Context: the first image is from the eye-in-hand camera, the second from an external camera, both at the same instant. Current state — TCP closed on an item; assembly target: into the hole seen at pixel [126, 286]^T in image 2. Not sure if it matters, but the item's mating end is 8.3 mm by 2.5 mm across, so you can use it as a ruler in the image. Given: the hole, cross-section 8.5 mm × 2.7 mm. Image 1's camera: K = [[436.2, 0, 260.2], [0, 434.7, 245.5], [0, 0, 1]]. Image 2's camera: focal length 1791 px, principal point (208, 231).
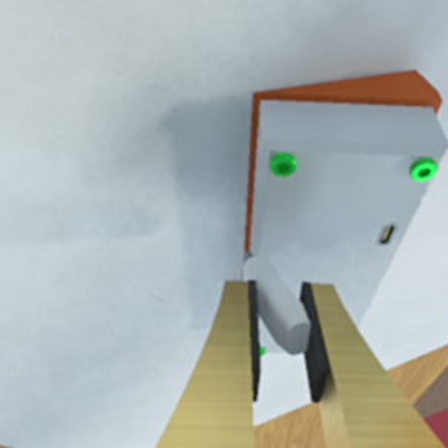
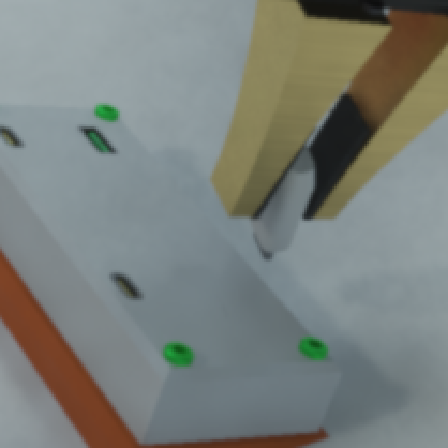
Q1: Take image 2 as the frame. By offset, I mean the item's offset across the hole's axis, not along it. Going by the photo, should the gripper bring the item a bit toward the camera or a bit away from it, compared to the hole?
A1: A bit toward the camera, 33.5 mm.
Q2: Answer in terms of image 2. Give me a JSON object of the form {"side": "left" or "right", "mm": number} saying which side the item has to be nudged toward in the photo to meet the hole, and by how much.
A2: {"side": "left", "mm": 25.5}
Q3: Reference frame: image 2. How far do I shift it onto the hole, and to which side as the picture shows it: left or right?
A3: 25.5 mm to the left
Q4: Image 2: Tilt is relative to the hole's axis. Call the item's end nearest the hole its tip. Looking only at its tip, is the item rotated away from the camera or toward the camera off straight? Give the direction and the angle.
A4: Away from the camera, 29°
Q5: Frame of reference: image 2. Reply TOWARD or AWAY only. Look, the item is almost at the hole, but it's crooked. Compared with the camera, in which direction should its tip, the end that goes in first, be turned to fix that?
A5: TOWARD
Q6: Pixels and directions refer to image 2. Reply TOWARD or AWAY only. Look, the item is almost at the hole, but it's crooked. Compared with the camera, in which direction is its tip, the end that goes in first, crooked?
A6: AWAY
